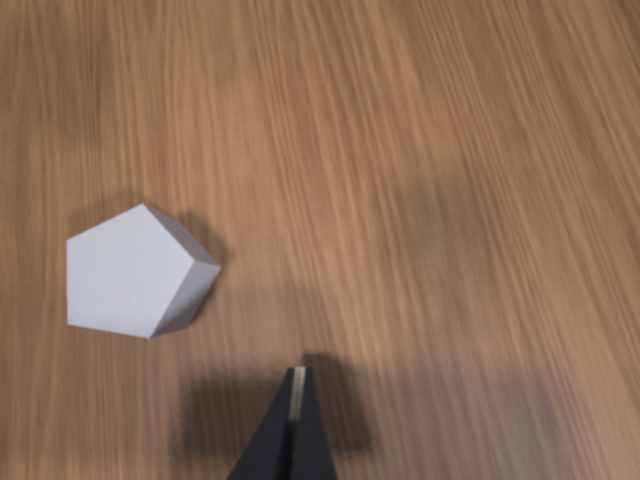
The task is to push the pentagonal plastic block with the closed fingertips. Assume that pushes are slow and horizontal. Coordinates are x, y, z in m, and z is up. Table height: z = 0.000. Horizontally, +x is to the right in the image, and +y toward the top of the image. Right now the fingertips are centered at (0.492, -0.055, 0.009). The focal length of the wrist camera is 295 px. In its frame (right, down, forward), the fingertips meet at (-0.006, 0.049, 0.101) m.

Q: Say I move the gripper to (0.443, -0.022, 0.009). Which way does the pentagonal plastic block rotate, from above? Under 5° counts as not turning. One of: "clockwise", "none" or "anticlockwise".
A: none

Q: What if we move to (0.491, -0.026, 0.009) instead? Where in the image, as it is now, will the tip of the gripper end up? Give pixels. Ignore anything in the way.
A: (297, 298)
